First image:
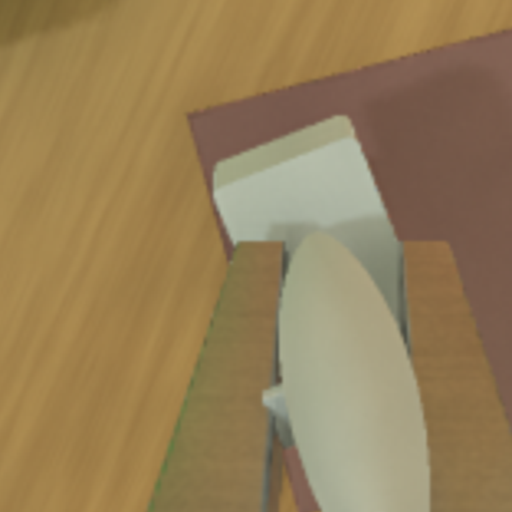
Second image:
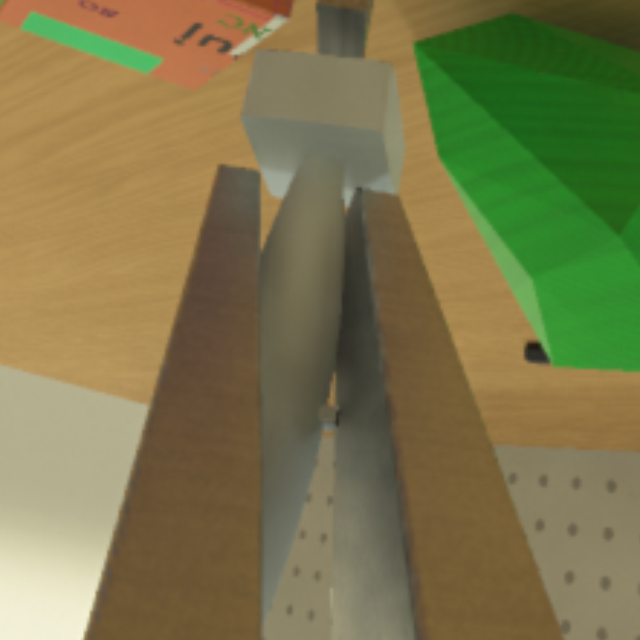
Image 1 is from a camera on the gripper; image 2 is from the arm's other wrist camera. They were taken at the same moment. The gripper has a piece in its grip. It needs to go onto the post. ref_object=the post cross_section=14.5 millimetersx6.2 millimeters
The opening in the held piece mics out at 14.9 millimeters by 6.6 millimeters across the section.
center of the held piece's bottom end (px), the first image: (317, 231)
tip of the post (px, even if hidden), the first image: (333, 283)
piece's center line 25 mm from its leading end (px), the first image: (335, 319)
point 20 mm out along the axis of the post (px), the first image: (345, 344)
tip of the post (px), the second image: (340, 33)
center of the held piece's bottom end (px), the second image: (335, 101)
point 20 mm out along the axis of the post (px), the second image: (312, 180)
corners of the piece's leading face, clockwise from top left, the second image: (254, 46), (394, 60), (406, 150), (284, 136)
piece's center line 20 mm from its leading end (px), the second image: (306, 243)
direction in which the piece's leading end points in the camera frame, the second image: [0.19, -0.85, 0.49]
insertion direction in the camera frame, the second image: [0.18, -0.89, 0.43]
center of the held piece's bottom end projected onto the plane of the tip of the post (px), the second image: (342, 63)
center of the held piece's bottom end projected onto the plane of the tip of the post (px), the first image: (314, 218)
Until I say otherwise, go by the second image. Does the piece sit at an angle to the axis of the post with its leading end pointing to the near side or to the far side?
far side
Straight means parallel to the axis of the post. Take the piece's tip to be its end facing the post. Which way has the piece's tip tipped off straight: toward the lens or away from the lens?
Away from the lens, by 4°.
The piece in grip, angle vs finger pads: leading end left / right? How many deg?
right, 6 degrees
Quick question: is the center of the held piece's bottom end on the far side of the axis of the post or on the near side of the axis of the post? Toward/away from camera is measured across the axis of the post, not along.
far side
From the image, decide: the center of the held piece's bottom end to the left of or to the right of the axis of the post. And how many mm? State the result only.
right, 0.9 mm
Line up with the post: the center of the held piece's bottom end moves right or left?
left
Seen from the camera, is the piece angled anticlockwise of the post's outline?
Yes
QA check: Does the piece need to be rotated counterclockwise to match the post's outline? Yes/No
No
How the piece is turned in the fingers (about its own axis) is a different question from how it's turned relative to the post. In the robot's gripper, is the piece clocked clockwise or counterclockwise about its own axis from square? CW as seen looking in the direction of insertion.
counterclockwise
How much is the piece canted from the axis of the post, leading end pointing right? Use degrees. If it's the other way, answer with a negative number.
1
